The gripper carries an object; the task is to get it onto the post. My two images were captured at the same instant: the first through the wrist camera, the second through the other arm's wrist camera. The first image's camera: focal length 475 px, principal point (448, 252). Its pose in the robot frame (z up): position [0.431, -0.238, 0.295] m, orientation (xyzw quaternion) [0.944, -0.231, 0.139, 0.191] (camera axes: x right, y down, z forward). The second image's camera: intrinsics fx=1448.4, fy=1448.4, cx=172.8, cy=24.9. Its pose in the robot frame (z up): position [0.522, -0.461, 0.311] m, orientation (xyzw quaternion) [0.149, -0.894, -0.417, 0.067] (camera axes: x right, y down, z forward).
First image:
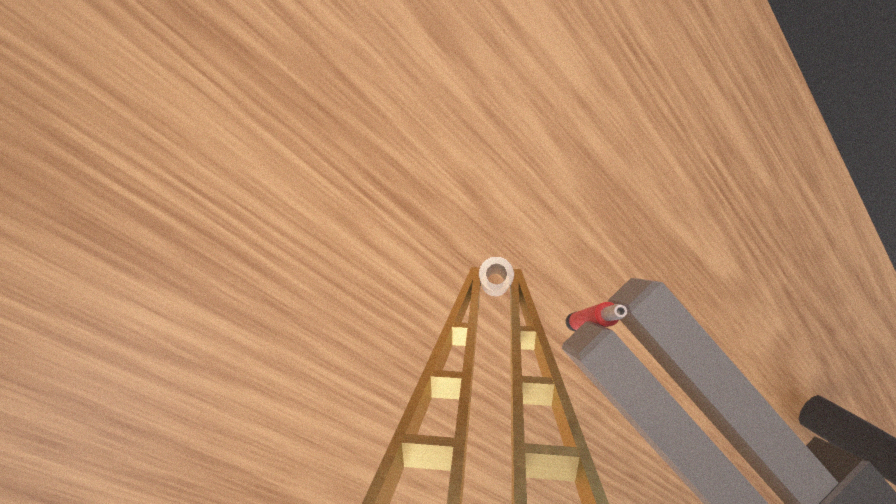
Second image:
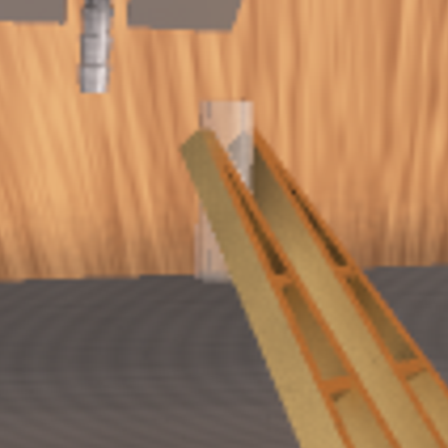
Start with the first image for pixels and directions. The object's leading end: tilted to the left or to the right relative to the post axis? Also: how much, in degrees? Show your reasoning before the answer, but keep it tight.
Leading end at (495, 282)
20 mm back along its center line: (496, 276)
If it were straight, that would be at (495, 271)
The difference has a component of 0.4 px to the right
At about 4.26 px/mm, that's 0.4 / 4.26 = 0.1 mm
Its tail end leans asin(0.1 / 20) = 0° that way
So: 0 degrees

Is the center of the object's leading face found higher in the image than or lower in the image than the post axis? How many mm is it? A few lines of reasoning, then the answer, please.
Leading end at (495, 282), post at (620, 311)
Gap along the axis ≈ 0.7 mm
Pushed straight on, it lands at (495, 282)
Its miss has a component of 29.5 px toward the top of the picture
Scale that way ≈ 3.65 px/mm
Offset = 29.5 / 3.65 = 8.1 mm
So: 8.1 mm higher

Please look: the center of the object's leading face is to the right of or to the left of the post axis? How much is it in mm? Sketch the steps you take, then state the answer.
Leading end at (495, 282), post at (620, 311)
Gap along the axis ≈ 0.7 mm
Pushed straight on, it lands at (495, 282)
Its miss has a component of 124.1 px to the left
Scale that way ≈ 3.71 px/mm
Offset = 124.1 / 3.71 = 33.5 mm
So: 33.5 mm left

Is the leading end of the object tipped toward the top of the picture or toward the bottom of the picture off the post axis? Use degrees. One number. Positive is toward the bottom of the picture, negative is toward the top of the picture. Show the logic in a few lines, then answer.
Leading end at (495, 282)
20 mm back along its center line: (496, 276)
If it were straight, that would be at (495, 271)
The difference has a component of 4.1 px toward the bottom of the picture
At about 4.2 px/mm, that's 4.1 / 4.2 = 1.0 mm
Its tail end leans asin(1.0 / 20) = 3° that way, so its leading end points toward the top of the picture
So: -3
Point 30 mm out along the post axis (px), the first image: (658, 301)
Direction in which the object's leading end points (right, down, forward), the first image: [0.09, 0.14, 0.99]
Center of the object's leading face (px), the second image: (226, 99)
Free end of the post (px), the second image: (93, 93)
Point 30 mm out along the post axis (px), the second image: (82, 337)
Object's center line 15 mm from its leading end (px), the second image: (224, 204)
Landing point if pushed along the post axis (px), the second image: (226, 94)
